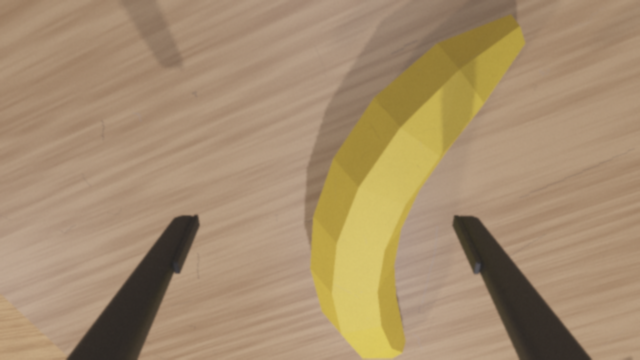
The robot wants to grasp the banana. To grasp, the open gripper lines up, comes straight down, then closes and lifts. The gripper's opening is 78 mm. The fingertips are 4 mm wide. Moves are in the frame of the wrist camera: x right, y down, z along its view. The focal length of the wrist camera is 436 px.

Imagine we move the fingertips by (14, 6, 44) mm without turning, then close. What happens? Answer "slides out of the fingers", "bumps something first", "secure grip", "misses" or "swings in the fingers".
secure grip

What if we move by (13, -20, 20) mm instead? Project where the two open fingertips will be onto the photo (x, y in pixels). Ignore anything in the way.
(251, 159) and (471, 159)

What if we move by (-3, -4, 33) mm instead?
(214, 200) and (417, 200)

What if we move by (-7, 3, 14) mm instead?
(191, 224) and (420, 224)

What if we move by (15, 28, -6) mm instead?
(243, 314) and (508, 315)

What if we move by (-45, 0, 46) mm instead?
(122, 209) and (310, 209)
